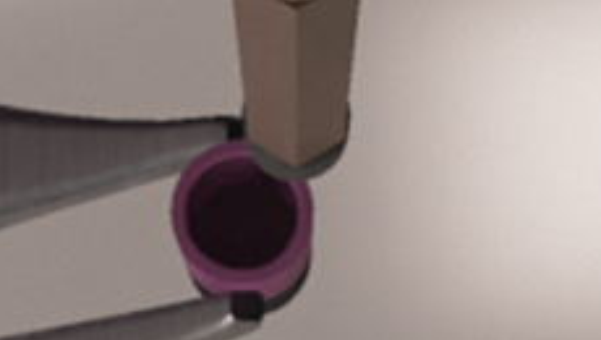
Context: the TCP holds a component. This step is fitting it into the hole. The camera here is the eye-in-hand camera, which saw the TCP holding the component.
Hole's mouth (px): (242,211)
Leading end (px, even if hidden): (296,130)
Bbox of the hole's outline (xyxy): [186, 155, 298, 267]
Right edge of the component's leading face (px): (338,130)
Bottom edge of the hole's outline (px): (242,267)
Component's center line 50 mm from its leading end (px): (296,27)
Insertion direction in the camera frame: [0.01, 0.24, 0.97]
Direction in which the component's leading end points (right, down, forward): [0.01, 0.24, 0.97]

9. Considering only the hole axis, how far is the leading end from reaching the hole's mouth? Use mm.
Hard to tell when looking along the axis: roughly 56 to 87 mm. A side view would settle it.
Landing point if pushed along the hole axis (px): (296,212)

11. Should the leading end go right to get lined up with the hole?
No

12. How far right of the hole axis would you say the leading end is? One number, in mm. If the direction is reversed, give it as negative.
6.7
